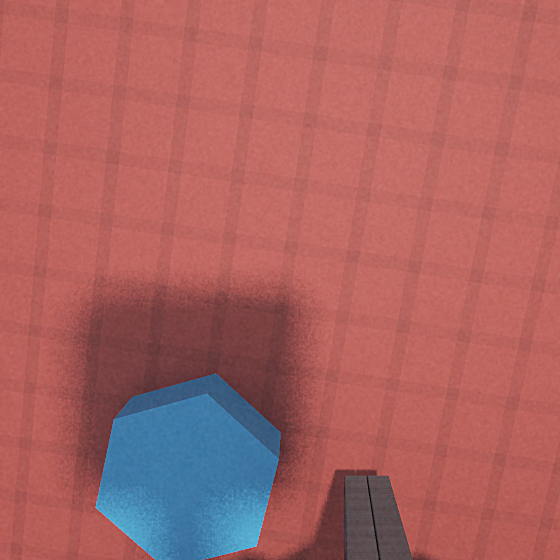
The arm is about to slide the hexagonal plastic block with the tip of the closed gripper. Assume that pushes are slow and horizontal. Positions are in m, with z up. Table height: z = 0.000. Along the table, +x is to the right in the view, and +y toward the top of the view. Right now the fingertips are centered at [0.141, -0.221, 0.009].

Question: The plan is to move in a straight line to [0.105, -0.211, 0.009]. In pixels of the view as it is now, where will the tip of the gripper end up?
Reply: [214, 451]

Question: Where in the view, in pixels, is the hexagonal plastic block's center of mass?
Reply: [191, 468]

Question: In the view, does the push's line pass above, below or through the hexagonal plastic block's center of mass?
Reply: Above it

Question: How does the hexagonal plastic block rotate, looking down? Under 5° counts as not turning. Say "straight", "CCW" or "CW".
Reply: CCW

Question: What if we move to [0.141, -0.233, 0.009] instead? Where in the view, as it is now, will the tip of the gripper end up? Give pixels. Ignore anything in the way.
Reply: [364, 538]
